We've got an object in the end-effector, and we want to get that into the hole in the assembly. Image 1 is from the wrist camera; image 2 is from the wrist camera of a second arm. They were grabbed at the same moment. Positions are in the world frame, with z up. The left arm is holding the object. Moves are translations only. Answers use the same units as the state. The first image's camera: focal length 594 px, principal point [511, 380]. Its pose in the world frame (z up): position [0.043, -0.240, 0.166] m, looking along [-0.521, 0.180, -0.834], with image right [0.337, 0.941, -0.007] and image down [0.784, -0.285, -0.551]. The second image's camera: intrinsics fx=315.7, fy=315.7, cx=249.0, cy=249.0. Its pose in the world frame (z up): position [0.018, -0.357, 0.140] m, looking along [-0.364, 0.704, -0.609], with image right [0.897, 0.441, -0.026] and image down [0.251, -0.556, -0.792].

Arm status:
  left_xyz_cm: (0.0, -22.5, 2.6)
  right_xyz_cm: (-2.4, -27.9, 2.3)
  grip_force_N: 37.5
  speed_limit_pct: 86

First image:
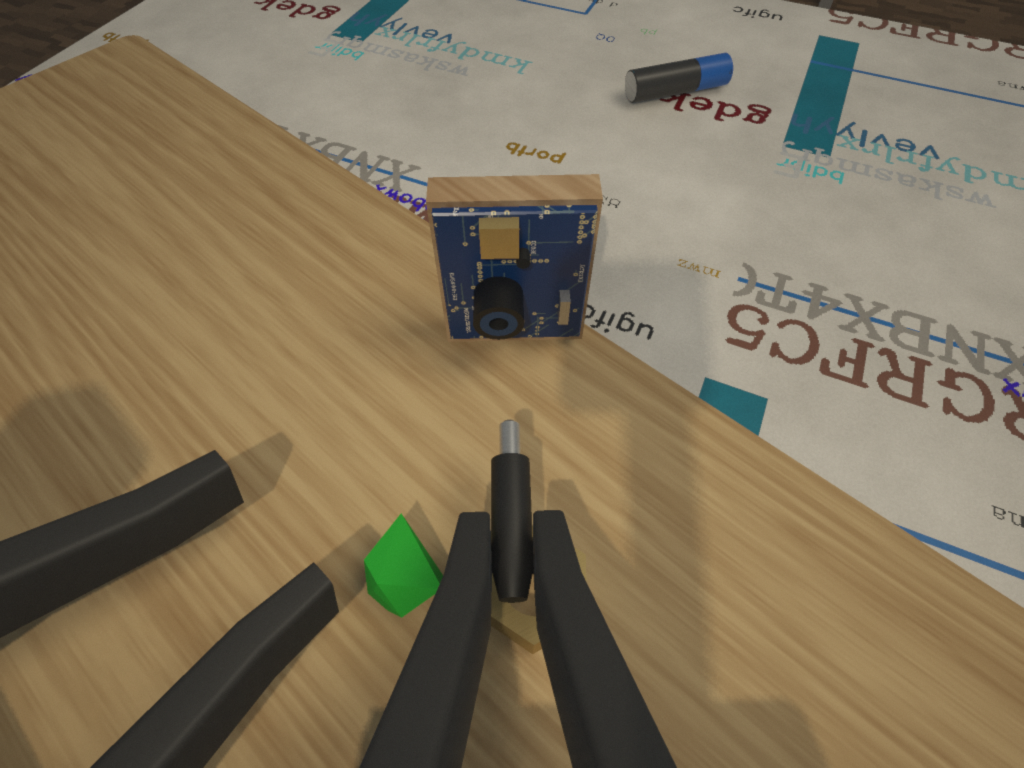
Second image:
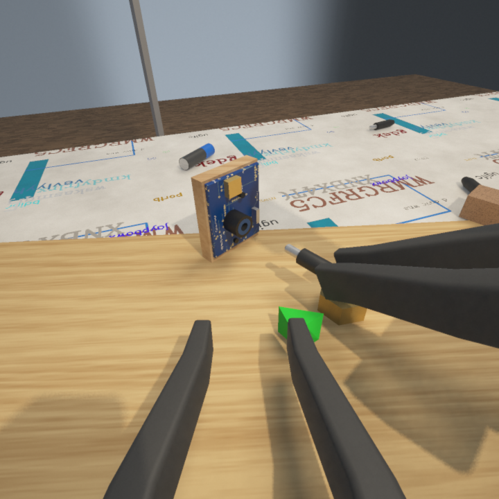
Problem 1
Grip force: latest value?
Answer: 37.5 N
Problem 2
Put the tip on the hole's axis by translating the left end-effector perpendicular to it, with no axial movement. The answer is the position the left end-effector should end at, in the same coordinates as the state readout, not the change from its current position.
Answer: (-0.1, -22.7, 2.7)
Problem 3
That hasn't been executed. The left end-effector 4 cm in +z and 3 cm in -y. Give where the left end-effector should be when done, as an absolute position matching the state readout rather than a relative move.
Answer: (0.0, -25.5, 6.6)
